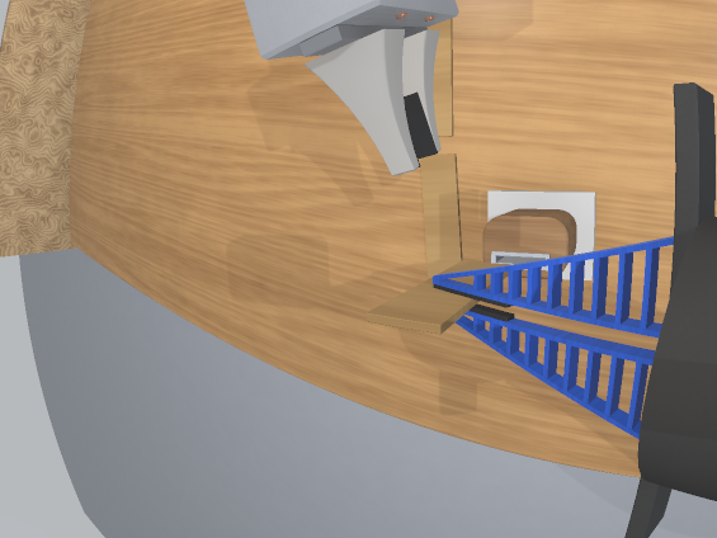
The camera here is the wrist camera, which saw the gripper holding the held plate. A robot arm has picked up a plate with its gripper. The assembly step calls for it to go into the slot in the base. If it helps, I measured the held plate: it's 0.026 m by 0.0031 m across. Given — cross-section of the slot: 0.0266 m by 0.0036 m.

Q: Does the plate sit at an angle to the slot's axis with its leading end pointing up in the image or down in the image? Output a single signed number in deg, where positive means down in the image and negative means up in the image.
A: 0
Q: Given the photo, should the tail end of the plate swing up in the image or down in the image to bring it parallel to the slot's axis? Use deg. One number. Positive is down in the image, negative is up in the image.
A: 0
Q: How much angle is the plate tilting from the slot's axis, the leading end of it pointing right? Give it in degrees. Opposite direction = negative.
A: 0
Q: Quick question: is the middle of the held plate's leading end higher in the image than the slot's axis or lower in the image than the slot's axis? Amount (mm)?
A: Higher, 2 mm
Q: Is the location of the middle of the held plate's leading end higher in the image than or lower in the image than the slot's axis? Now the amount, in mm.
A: Higher, 2 mm
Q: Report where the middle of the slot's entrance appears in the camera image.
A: (519, 261)
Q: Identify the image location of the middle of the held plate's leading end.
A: (487, 265)
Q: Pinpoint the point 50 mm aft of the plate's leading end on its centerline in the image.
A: (447, 293)
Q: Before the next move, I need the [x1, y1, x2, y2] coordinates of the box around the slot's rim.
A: [495, 256, 544, 265]
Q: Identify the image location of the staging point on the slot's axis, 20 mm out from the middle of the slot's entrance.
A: (510, 269)
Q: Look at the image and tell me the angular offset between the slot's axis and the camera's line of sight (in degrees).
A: 18°
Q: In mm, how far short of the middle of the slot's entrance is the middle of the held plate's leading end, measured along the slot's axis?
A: 27 mm
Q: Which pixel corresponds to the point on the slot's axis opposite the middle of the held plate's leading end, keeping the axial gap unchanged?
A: (507, 272)
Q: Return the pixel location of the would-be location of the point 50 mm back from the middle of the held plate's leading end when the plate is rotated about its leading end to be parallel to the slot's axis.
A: (447, 292)
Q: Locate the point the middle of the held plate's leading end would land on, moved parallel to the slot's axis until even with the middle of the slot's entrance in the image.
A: (501, 255)
